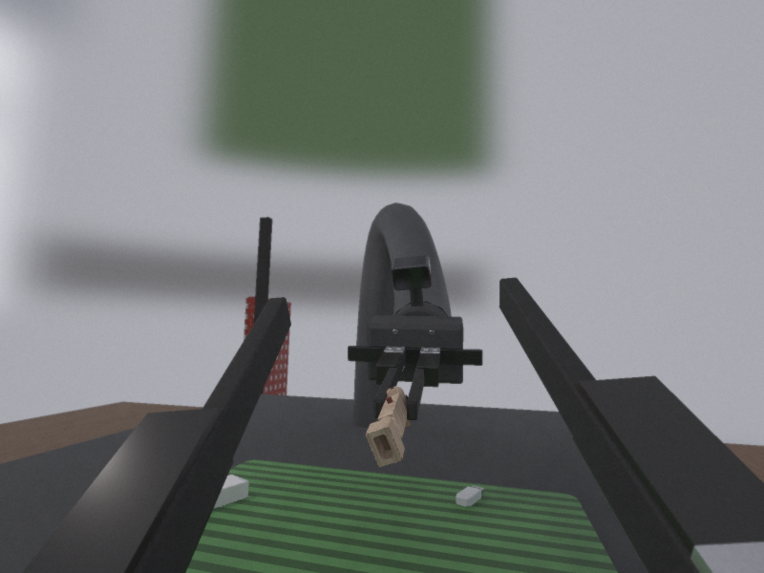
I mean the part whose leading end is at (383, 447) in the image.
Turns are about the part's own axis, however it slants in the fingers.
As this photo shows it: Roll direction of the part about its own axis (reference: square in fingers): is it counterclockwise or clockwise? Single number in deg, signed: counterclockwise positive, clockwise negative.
22
